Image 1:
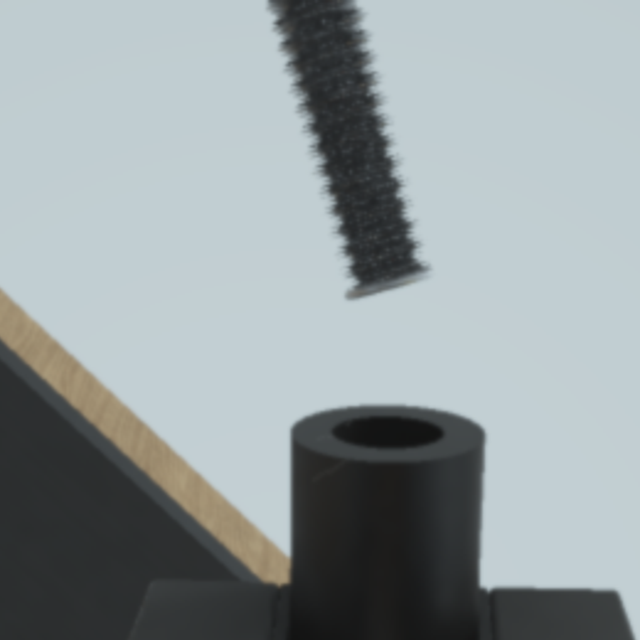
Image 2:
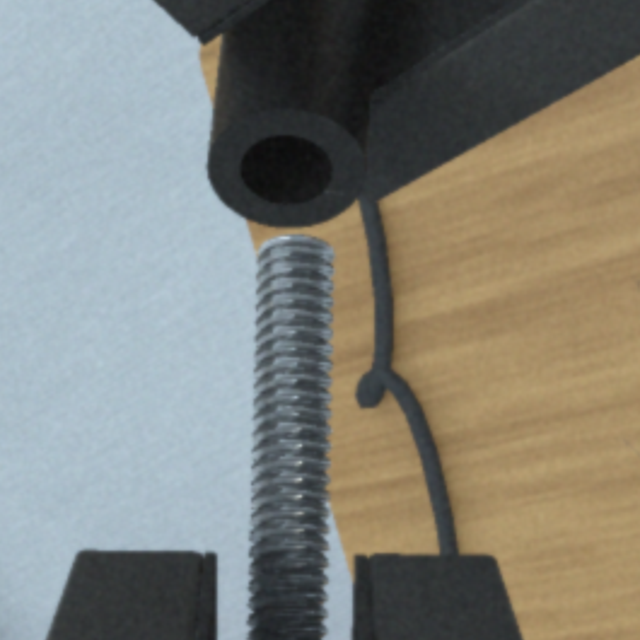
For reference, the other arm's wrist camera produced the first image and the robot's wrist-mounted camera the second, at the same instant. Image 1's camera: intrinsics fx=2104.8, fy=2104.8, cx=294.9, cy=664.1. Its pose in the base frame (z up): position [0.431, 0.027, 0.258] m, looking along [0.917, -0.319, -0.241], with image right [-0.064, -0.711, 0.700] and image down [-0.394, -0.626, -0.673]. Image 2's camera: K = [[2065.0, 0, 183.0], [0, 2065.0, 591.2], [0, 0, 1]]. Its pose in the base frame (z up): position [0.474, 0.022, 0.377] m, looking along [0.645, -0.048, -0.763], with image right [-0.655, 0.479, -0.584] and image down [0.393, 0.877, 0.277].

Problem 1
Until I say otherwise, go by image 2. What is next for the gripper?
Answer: Swing the held object's back end 3° to the left and 20° nearer to the camera, pivoting on its tip. Move the held object 1.2 mm to the left and 1.1 mm further from the camera. Then guide it straight in.
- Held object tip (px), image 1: (390, 288)
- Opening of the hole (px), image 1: (387, 432)
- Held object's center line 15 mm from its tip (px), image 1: (325, 45)
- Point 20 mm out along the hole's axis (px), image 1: (395, 113)
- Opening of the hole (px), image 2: (286, 170)
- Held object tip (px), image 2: (296, 249)
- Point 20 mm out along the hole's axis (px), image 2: (270, 360)
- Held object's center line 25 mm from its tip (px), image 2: (288, 569)
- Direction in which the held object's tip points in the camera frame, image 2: [0.04, -0.96, 0.26]
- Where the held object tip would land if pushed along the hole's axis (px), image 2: (302, 160)
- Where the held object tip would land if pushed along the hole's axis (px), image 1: (387, 439)
